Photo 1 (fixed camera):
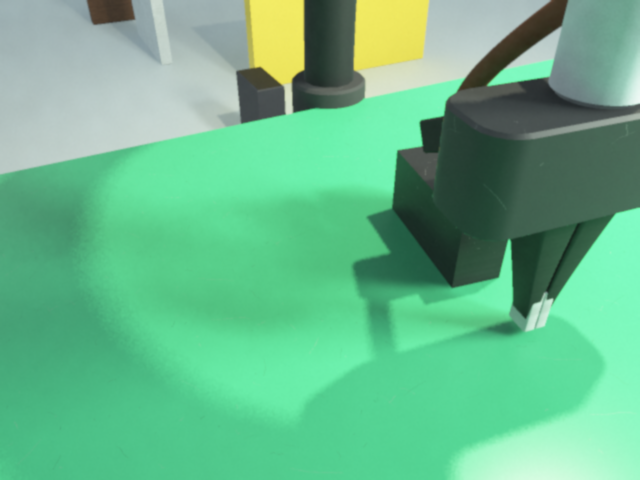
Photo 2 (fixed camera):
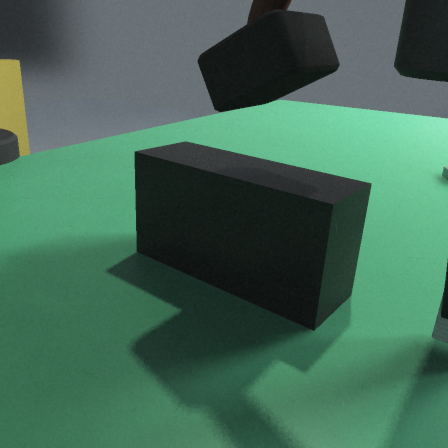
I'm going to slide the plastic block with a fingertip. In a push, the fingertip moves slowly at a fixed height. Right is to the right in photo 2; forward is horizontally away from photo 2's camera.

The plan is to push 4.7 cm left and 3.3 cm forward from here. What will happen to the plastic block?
It slides along with almost no turn.
